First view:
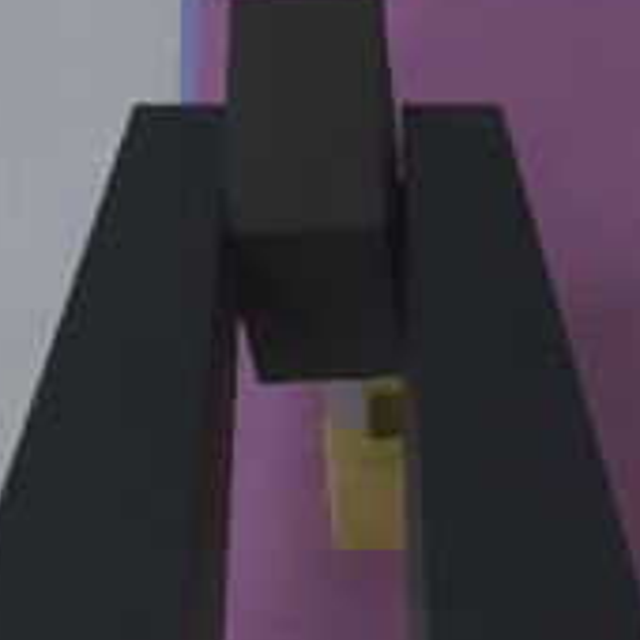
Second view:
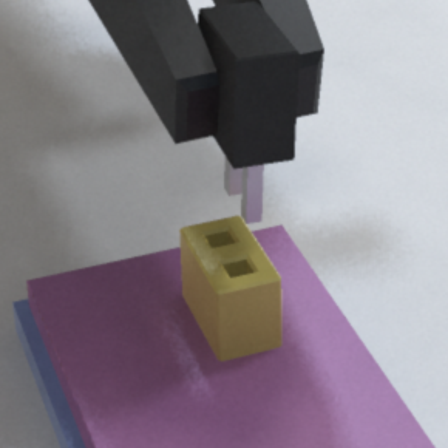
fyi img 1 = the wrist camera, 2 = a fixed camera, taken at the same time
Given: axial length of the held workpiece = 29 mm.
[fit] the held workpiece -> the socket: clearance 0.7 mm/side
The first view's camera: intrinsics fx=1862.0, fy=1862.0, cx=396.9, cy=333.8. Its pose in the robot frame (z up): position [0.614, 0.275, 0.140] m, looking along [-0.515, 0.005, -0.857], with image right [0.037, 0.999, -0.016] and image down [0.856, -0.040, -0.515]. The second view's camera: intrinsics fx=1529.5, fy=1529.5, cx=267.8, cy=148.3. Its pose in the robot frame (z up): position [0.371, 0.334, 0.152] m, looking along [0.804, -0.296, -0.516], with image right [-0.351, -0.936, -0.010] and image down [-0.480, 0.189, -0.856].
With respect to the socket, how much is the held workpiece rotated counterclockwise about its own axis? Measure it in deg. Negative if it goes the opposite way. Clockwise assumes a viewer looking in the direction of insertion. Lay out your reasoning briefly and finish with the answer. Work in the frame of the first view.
Across its tip, its midline runs from (329, 357) to (364, 356)
Matched to the socket, that would run from (329, 358) to (364, 356)
So it's rolled about 1° clockwise
Final answer: -1
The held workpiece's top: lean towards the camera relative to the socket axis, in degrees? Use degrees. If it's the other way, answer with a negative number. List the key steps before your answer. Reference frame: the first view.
If it were straight, the held workpiece would be seen about 30° from end-on
It's seen about 30° from end-on
Its top leans 30 - 30 = 0°
Final answer: 0
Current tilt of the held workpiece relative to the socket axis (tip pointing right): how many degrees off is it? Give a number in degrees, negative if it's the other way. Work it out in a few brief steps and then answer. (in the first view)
Tip at (347, 357)
20 mm back along its center line: (318, 190)
If it were straight, that would be at (333, 189)
The difference has a component of 15.4 px left
At about 16.64 px/mm, that's 15.4 / 16.64 = 0.9 mm
Its top leans asin(0.9 / 20) = 3° that way, so its tip points right
Final answer: 3
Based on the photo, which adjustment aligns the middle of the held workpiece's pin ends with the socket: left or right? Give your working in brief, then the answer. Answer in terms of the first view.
Tip at (347, 357), socket at (393, 363)
Gap along the axis ≈ 5.8 mm
Pushed straight in, it lands at (350, 397)
Its miss has a component of 45.0 px left
Scale that way ≈ 13.82 px/mm
Offset = 45.0 / 13.82 = 3.3 mm
Final answer: Right
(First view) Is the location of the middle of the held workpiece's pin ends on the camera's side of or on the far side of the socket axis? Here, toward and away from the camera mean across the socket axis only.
Camera's side
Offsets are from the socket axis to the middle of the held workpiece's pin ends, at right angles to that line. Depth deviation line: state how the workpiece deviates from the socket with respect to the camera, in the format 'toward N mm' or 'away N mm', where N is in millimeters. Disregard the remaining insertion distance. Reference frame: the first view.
toward 2.7 mm
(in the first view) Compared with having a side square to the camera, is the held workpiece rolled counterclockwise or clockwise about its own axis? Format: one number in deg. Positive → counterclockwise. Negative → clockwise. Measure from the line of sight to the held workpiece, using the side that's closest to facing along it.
-8
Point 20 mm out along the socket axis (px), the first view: (387, 205)
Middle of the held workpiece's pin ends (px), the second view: (242, 204)
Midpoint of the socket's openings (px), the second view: (229, 251)
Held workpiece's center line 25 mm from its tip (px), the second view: (246, 51)
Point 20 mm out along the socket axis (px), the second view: (225, 134)
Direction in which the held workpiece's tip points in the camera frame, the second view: [-0.03, 0.87, 0.50]
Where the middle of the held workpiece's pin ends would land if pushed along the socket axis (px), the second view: (243, 237)
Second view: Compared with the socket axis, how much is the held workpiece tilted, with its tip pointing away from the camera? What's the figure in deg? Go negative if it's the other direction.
-1
